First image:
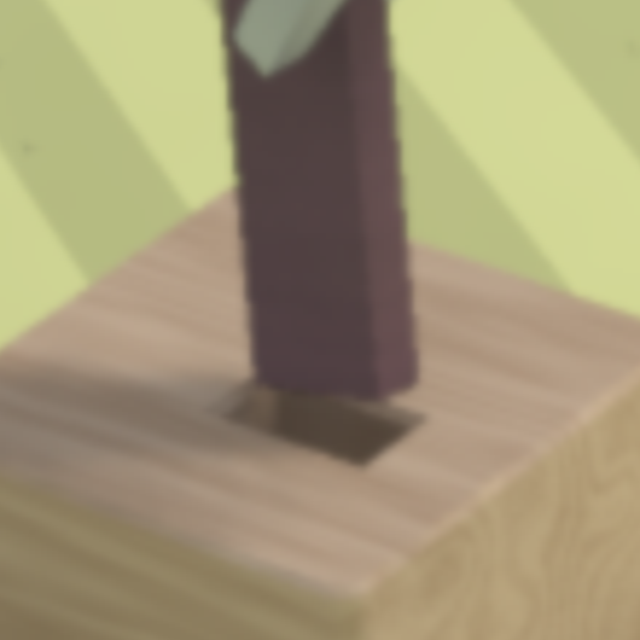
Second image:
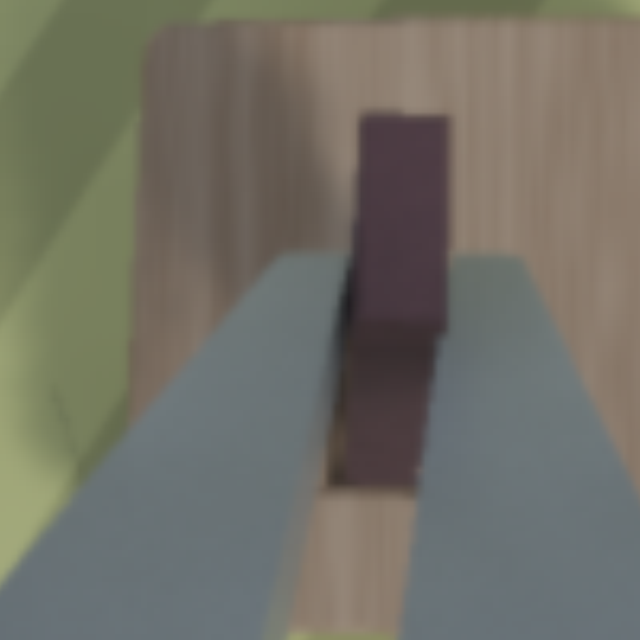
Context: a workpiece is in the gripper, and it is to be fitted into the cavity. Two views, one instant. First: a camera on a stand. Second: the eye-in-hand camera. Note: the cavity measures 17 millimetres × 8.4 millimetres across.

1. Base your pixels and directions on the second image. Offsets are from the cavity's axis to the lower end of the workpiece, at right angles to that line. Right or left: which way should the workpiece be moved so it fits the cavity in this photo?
left
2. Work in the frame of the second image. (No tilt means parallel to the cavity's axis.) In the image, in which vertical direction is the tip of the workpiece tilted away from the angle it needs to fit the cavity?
Down
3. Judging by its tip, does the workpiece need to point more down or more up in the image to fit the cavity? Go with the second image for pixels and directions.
up
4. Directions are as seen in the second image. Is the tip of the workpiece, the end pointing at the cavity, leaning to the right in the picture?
No
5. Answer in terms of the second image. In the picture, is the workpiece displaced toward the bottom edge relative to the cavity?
Yes
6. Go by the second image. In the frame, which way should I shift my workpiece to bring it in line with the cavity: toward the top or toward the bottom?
top
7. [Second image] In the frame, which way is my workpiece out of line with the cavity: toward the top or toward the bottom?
bottom
